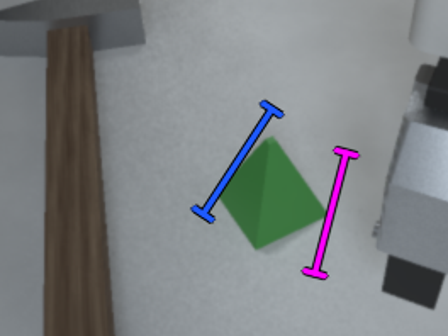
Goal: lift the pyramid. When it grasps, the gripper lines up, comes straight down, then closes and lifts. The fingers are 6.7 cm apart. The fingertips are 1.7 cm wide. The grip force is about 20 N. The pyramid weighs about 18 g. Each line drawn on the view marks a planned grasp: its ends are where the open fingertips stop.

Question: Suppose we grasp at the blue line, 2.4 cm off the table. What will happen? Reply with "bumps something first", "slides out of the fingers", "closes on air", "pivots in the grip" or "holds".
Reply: slides out of the fingers
